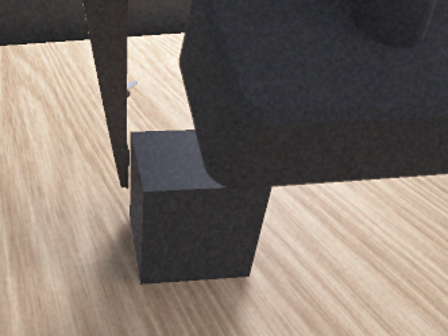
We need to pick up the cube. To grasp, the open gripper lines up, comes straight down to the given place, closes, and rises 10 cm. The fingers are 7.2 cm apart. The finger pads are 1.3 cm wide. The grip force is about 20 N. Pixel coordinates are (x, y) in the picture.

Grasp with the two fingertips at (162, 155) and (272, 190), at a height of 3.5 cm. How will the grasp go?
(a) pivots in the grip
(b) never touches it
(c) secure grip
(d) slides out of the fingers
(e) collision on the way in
d
